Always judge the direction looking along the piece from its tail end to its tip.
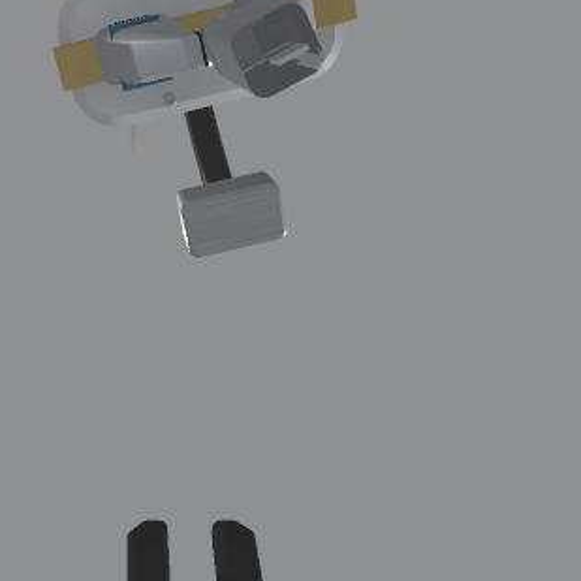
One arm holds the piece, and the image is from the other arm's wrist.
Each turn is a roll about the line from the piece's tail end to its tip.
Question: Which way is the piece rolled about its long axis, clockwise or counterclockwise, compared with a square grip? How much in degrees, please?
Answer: 15 deg clockwise
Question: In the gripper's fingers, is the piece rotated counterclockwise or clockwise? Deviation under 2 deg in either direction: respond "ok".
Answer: clockwise
